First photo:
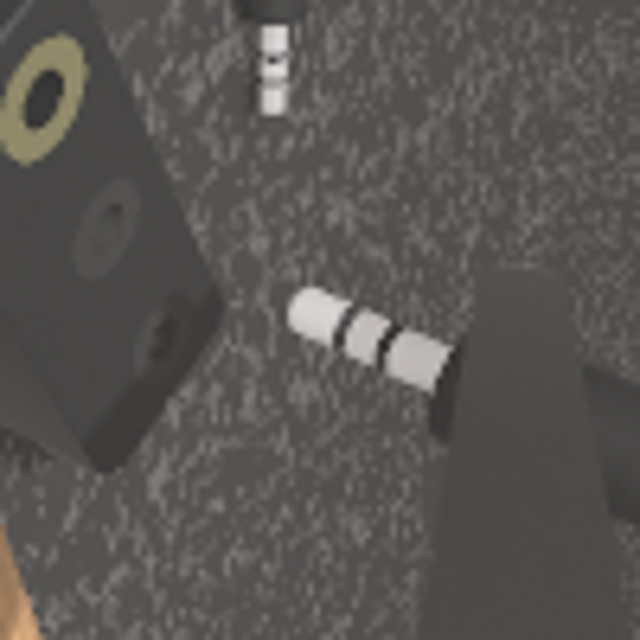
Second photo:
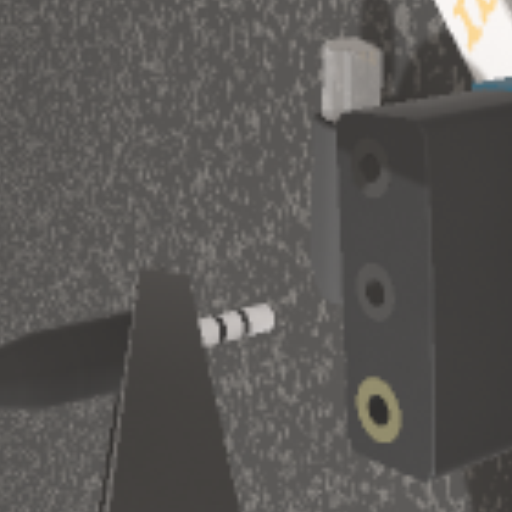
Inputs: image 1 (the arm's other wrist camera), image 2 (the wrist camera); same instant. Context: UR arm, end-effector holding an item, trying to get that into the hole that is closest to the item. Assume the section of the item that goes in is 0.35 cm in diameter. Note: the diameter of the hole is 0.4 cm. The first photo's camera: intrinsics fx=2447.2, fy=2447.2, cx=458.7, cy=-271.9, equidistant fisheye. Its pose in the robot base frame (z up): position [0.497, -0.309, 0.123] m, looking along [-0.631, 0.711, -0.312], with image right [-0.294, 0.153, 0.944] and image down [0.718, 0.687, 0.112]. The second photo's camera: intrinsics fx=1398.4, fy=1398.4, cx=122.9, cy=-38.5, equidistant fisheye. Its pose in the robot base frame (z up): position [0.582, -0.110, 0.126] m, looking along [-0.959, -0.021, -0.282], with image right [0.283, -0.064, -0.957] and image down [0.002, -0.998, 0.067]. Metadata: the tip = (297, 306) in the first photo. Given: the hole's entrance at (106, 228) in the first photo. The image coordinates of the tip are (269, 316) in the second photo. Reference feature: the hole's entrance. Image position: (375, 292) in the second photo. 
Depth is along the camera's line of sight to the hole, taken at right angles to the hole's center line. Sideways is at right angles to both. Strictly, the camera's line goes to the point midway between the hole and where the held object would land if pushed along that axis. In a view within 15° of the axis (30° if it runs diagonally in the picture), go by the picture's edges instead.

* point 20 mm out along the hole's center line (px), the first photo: (329, 329)
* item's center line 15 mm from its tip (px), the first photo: (475, 385)
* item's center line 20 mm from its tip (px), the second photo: (133, 349)
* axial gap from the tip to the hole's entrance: 16.8 mm
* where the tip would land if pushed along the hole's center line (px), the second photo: (372, 290)
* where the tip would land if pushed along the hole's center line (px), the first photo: (111, 222)
